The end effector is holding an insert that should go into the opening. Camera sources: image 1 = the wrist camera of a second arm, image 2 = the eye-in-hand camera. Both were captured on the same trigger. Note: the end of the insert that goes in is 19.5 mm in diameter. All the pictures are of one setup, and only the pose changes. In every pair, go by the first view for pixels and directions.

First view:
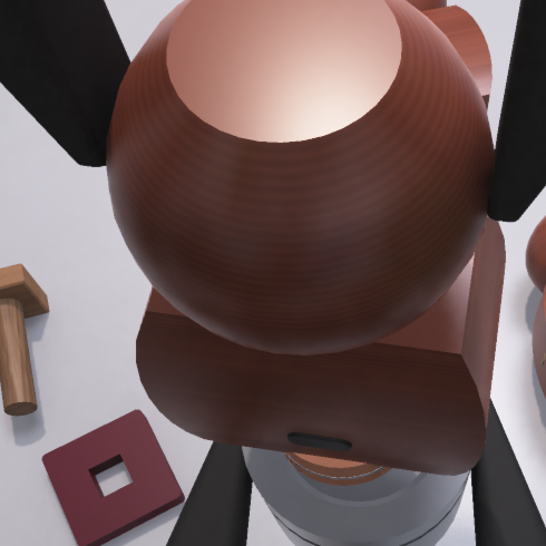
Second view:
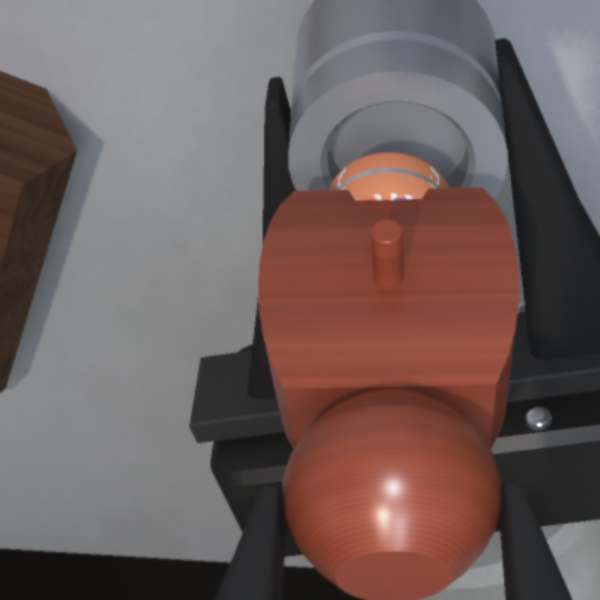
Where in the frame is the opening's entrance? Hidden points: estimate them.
(359, 424)
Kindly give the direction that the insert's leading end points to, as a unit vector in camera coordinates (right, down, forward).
[0.00, 0.37, 0.93]
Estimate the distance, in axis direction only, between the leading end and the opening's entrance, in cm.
0.6 cm

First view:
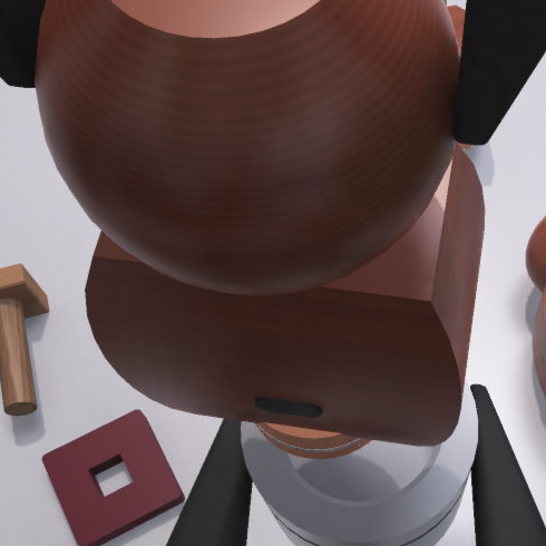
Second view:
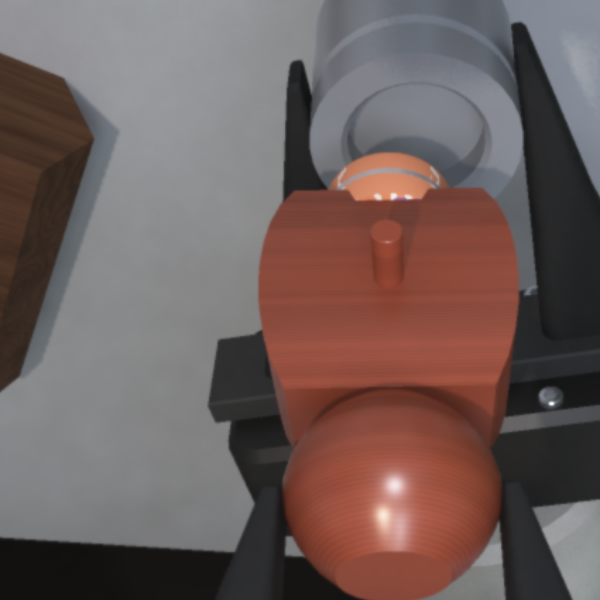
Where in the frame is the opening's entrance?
(359, 424)
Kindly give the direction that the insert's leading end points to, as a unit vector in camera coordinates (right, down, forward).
[0.00, 0.37, 0.93]
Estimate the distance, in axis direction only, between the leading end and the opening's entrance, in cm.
1.2 cm

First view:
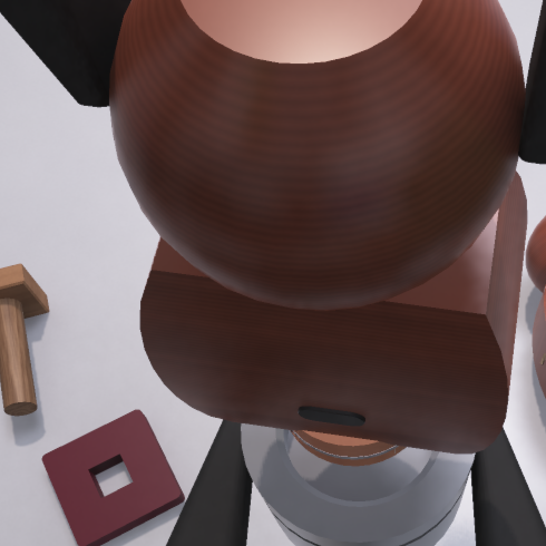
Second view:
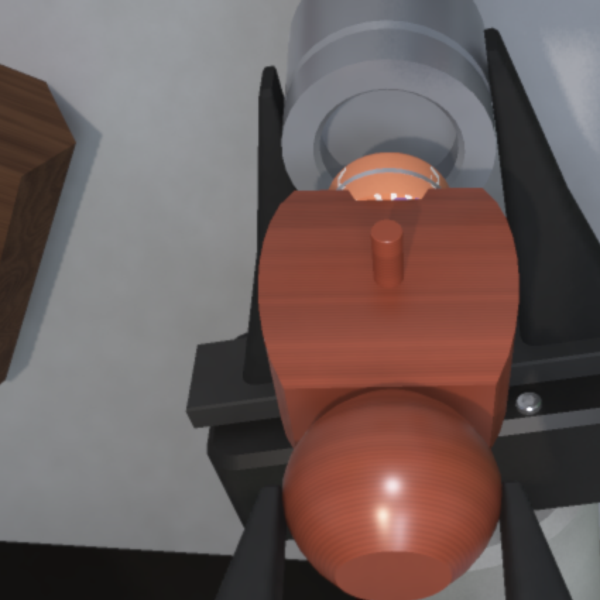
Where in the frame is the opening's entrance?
(359, 424)
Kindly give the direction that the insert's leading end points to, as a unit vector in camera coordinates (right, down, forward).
[0.00, 0.37, 0.93]
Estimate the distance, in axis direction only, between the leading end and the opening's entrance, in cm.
1.0 cm
